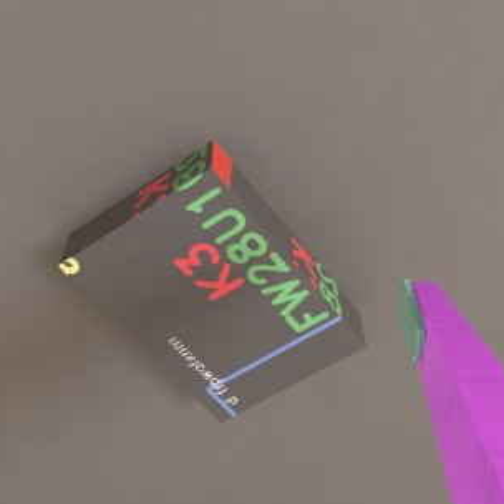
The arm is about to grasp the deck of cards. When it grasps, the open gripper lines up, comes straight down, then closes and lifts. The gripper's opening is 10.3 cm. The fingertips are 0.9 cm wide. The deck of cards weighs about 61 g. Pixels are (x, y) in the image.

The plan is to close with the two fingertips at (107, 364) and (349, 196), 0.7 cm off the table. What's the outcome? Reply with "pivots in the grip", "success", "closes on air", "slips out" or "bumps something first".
success
